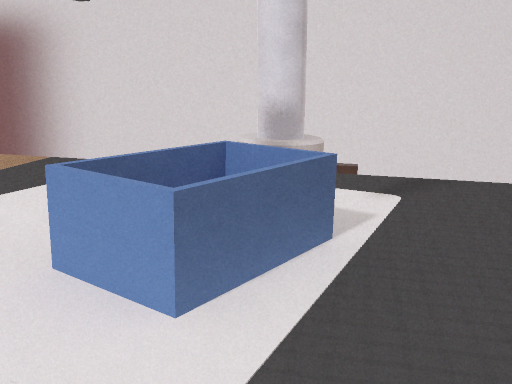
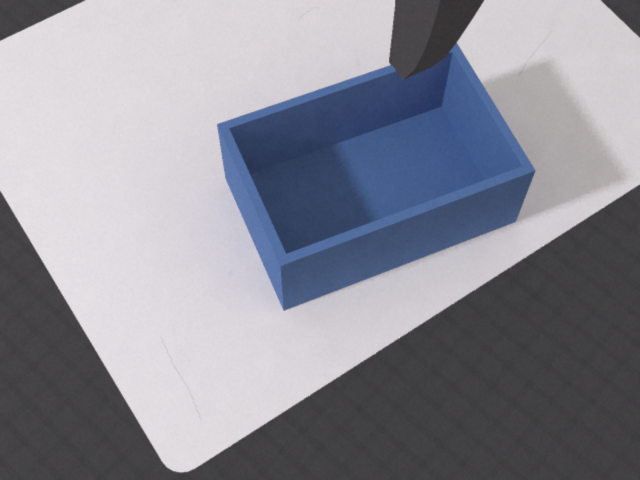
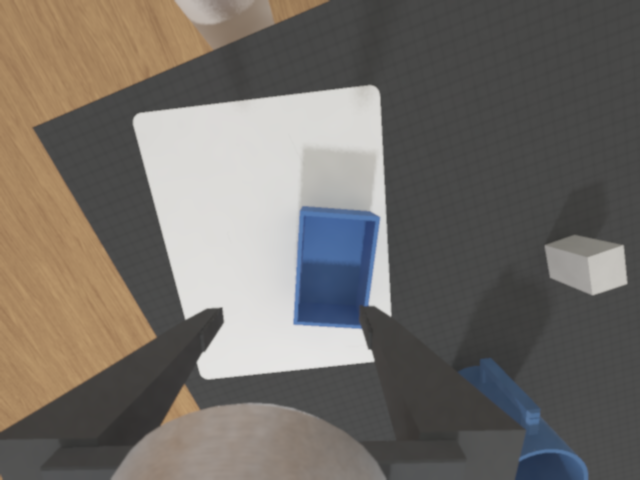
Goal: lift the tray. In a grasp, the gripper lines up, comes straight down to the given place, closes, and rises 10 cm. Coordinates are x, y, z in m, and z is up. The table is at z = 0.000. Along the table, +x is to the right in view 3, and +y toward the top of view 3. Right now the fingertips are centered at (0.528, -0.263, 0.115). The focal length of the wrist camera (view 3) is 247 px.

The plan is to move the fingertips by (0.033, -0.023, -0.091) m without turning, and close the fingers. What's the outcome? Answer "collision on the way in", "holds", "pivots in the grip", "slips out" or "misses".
holds
